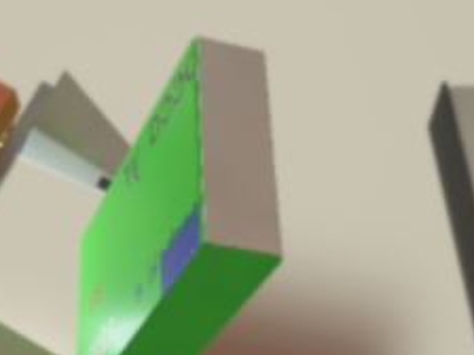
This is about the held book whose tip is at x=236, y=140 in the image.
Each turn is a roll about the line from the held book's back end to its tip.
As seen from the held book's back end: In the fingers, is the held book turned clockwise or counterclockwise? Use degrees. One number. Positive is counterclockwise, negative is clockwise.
-21
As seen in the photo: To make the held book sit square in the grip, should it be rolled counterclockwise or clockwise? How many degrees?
Clockwise, 21 deg
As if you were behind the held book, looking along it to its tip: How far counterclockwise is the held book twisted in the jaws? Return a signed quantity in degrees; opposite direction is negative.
-21
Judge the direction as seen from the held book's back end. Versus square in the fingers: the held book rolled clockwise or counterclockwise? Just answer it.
Clockwise
